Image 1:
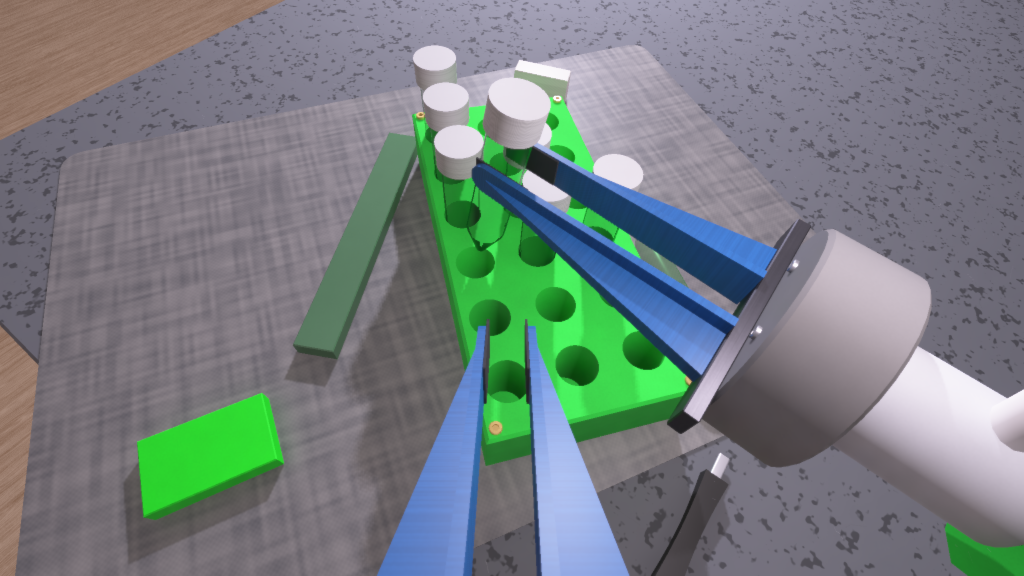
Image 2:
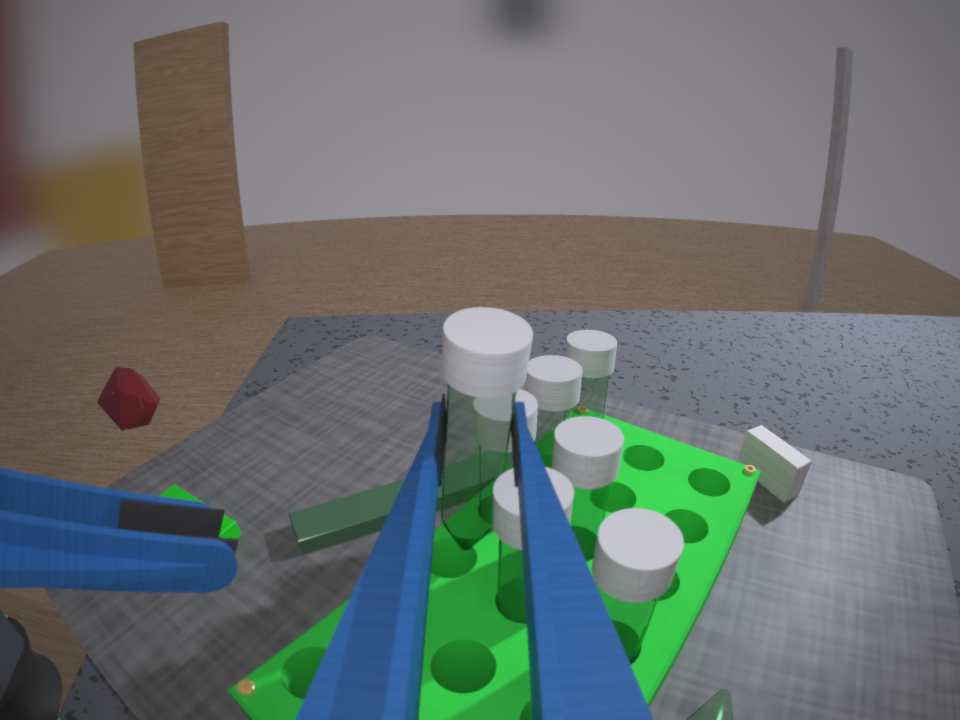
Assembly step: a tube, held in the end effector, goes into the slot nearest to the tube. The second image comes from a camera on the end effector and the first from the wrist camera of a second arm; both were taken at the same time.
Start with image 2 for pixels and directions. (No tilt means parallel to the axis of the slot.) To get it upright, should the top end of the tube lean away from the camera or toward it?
away

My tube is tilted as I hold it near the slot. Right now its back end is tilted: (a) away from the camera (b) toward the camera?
b

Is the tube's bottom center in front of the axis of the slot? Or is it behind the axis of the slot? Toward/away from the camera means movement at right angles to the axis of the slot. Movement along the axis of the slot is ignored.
Behind

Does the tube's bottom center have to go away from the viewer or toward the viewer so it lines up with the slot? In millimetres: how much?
1.1 mm toward

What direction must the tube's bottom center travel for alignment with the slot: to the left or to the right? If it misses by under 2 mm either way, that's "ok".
Left

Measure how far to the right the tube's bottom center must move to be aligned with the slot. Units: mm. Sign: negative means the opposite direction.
-6.4
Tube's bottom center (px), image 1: (480, 247)
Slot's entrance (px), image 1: (475, 262)
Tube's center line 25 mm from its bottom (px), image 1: (488, 218)
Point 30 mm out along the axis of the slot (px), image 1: (474, 226)
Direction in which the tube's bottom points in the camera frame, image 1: [-0.21, 0.51, 0.83]
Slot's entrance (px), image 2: (449, 557)
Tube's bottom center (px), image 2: (465, 545)
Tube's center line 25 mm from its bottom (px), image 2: (470, 504)
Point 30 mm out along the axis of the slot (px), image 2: (446, 500)
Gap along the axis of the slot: 5.4 mm
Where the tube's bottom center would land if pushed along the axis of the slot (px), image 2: (466, 554)
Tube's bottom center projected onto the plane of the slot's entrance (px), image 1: (480, 253)

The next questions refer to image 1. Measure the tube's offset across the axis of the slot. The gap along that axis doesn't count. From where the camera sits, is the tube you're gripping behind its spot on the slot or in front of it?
Behind

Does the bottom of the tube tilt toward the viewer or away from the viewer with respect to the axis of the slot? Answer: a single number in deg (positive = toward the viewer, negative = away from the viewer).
-1
